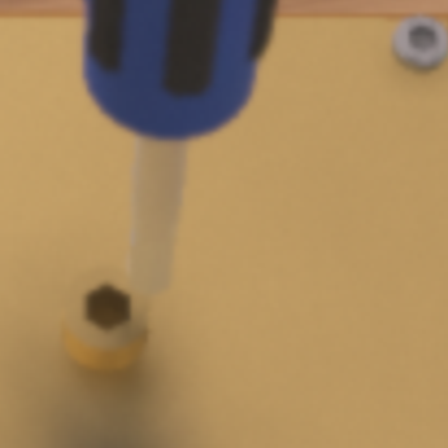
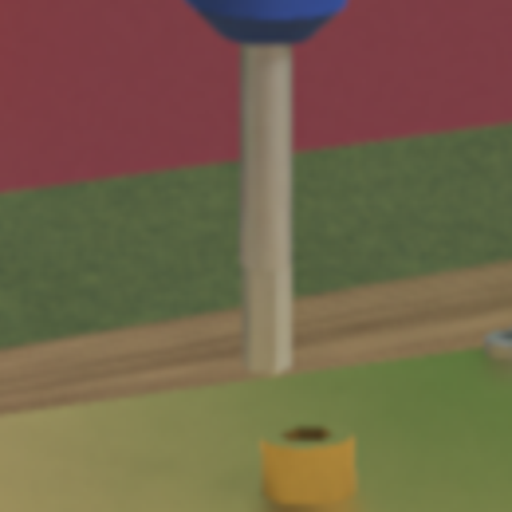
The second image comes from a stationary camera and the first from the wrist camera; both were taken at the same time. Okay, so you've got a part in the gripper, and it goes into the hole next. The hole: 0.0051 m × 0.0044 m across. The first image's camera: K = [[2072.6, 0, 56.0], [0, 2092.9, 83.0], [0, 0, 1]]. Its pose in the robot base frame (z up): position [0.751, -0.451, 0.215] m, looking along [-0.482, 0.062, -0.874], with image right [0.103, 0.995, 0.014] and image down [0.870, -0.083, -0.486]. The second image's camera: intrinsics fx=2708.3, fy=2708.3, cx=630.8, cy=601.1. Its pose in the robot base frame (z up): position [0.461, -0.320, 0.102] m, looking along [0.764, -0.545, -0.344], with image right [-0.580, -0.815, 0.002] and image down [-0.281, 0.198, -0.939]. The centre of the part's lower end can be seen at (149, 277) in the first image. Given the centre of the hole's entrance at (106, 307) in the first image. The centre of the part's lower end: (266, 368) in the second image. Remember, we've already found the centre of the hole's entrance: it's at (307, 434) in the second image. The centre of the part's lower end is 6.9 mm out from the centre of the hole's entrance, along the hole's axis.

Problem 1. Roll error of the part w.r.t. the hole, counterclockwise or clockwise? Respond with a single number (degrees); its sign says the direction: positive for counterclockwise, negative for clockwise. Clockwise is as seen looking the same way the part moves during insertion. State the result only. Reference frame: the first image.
-2
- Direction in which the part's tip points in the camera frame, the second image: [-0.05, 0.90, 0.42]
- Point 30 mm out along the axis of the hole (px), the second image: (294, 109)
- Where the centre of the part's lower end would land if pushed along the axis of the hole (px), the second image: (270, 440)
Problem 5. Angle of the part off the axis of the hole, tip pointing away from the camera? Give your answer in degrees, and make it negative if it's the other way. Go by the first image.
-6
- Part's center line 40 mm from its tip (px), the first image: (174, 19)
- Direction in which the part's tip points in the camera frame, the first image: [-0.01, 0.57, 0.82]
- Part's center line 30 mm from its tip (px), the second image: (265, 41)
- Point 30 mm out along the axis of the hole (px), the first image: (119, 164)
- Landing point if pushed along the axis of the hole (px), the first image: (145, 306)
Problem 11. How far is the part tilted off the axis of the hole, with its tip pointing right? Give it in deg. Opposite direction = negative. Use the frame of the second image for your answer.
-2
